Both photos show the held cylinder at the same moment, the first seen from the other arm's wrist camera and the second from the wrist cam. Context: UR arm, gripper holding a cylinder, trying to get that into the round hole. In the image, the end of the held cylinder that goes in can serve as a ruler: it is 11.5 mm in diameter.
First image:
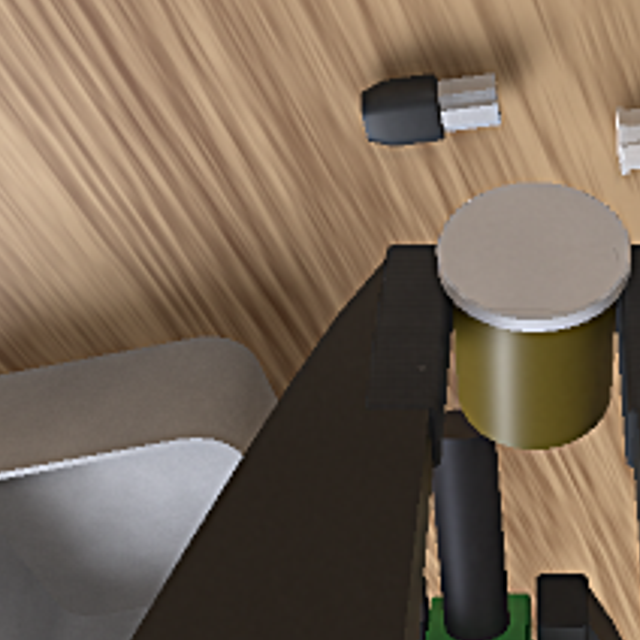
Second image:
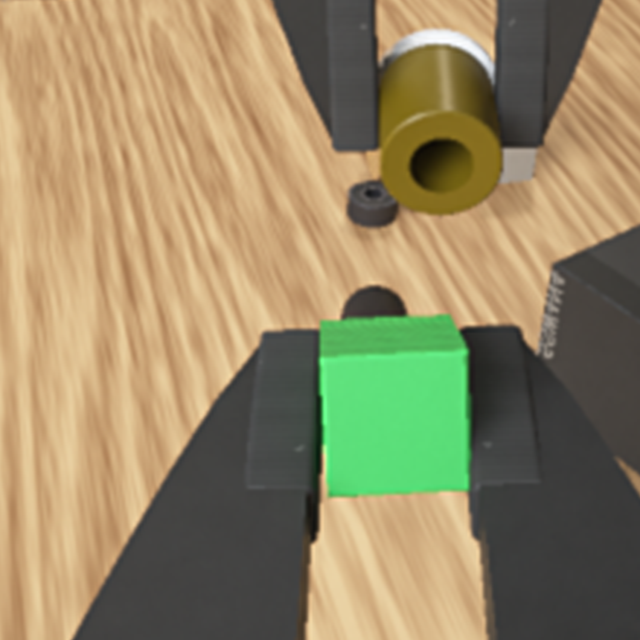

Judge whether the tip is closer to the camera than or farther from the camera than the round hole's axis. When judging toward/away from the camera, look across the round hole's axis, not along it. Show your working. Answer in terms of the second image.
The second image: tip at (374, 318), round hole at (441, 165)
The first image: tip at (460, 423), round hole at (534, 388)
Let g be the gap along the axis, d the offset away from the second image's camera, and s the offset to the right in the second image
s ≈ -12.8 mm
In the second image it looks 24.9 mm out along the axis: 0.53 g + 0.84 d + 0.04 s = 24.9
In the first image it looks 5.8 mm out along the axis: 0.63 g - 0.78 d + 0.02 s = 5.8
Solving: g = 26.4 mm, d = 13.6 mm
Answer: Farther

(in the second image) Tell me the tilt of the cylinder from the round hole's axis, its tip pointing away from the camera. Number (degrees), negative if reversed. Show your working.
If it were straight, the cylinder would be seen about 39° from end-on
It's seen about 13° from end-on
Its back end leans 39 - 13 = 26° closer to the camera, so its tip points farther from the camera
Answer: 26

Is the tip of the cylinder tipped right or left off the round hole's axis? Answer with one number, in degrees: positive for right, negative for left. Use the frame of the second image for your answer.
-4

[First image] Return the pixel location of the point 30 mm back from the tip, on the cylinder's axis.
(473, 581)

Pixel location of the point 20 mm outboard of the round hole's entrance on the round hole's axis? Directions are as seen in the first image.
(535, 469)

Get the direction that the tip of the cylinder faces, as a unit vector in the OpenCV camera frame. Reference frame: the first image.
[-0.06, -0.96, -0.26]

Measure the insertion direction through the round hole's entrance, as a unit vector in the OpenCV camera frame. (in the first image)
[0.00, -0.75, -0.66]

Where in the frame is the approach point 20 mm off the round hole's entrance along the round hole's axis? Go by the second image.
(446, 229)

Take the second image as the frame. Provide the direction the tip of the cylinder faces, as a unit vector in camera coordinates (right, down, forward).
[-0.04, -0.19, 0.98]

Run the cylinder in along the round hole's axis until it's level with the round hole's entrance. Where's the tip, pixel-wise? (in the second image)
(374, 229)

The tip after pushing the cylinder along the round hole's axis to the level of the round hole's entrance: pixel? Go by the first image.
(453, 317)

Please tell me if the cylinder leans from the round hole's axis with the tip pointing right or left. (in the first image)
Left

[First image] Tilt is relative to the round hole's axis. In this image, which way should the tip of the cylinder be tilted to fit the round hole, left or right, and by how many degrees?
Right, 2 degrees
